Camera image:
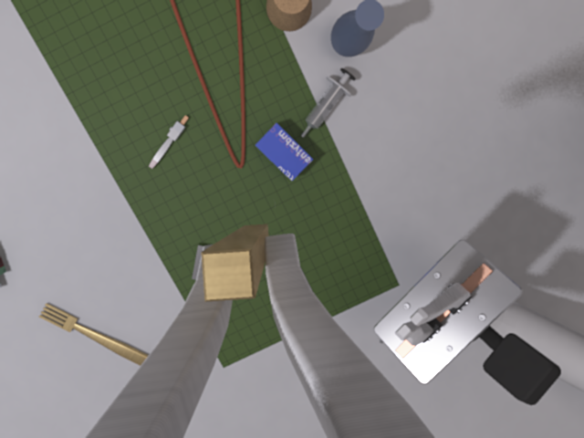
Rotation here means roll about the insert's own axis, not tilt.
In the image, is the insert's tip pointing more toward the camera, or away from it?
away
